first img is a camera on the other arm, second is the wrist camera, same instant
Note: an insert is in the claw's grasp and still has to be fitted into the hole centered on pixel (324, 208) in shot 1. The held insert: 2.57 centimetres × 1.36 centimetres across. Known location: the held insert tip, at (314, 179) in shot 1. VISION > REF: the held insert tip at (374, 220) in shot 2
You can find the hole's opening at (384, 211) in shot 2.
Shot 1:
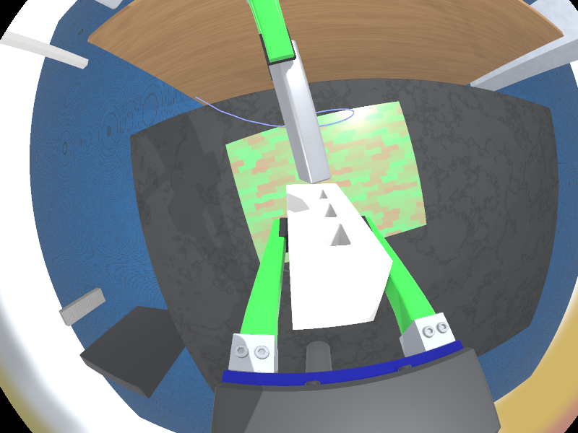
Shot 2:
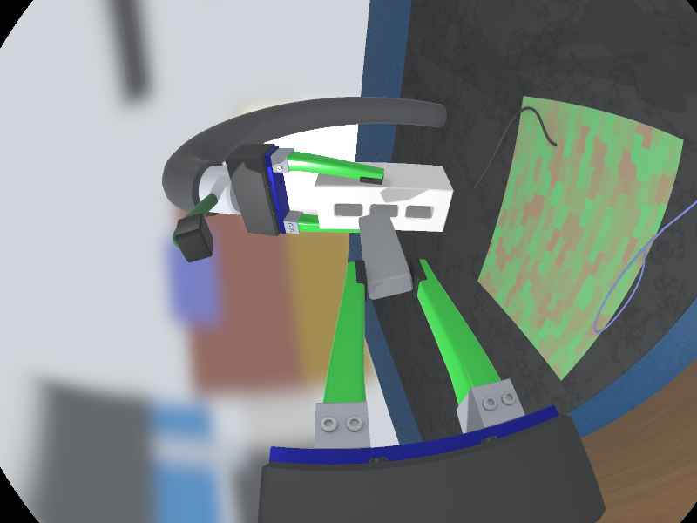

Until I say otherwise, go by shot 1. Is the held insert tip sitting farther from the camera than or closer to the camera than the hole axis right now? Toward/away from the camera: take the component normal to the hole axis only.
closer
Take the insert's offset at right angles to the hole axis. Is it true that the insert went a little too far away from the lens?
No
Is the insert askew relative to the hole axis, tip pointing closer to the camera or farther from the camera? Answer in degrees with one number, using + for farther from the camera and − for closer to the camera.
-3
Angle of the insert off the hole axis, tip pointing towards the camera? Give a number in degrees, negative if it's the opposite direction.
3
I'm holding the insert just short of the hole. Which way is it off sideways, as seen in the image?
Left.
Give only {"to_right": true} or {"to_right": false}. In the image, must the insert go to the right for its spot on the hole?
{"to_right": true}
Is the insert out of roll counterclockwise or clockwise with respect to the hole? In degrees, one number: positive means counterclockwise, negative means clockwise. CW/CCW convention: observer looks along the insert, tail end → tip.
14
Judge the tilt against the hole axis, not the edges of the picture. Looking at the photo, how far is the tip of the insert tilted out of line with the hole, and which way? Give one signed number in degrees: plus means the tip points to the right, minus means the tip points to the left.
14°
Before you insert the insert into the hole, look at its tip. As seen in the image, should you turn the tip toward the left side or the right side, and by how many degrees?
The left side, 14 degrees
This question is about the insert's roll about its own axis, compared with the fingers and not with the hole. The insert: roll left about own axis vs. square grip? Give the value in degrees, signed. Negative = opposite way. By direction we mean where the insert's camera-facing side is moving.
-14
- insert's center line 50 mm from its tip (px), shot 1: (294, 101)
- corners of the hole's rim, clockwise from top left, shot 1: (311, 202), (330, 201), (338, 216), (316, 217)
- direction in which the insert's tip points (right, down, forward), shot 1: [0.25, 0.91, 0.34]
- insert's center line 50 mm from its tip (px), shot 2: (382, 252)
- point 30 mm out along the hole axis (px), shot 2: (385, 232)
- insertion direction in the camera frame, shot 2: [0.04, -0.73, 0.68]
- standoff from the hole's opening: 24.9 mm
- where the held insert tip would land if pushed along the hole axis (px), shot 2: (374, 203)
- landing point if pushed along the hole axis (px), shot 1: (313, 215)
